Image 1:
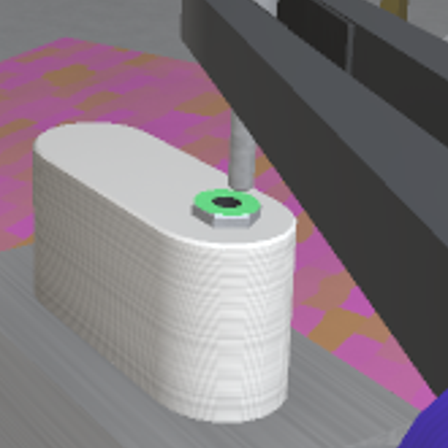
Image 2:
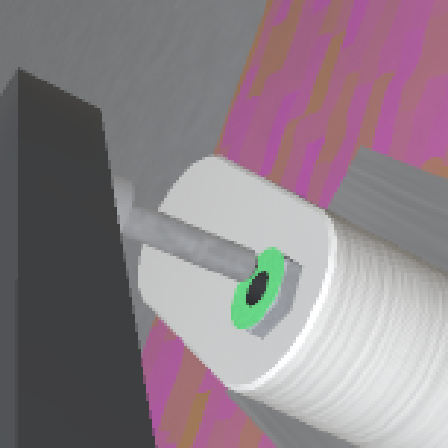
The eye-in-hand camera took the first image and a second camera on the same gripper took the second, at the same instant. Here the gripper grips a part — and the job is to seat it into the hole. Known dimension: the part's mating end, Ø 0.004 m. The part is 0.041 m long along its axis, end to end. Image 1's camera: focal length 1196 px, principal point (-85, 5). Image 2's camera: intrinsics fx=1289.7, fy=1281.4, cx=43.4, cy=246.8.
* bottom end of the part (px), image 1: (240, 187)
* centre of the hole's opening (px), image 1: (226, 202)
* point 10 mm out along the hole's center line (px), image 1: (229, 143)
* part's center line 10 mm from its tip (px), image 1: (243, 131)
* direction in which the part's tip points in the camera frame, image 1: [0.04, 0.94, 0.34]
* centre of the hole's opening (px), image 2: (257, 288)
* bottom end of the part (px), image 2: (250, 267)
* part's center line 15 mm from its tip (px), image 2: (138, 222)
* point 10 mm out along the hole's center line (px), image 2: (184, 253)
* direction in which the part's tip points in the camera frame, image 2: [0.88, 0.34, 0.34]
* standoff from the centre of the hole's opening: 2.5 mm
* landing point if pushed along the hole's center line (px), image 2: (268, 276)
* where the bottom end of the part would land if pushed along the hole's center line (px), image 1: (239, 202)
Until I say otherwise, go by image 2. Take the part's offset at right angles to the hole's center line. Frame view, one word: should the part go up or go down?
down
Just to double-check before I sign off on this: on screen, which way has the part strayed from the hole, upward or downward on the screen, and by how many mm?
Upward, 1.8 mm
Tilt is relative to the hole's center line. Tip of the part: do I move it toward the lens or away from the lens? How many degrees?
Toward the lens, 4°
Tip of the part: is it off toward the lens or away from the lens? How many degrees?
Away from the lens, 4°
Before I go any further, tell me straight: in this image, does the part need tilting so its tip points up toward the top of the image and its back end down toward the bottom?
No
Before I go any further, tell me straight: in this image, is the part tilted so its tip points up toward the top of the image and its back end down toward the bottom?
Yes
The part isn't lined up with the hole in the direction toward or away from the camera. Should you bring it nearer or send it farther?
Farther
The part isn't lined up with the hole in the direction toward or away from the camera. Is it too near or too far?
Too near
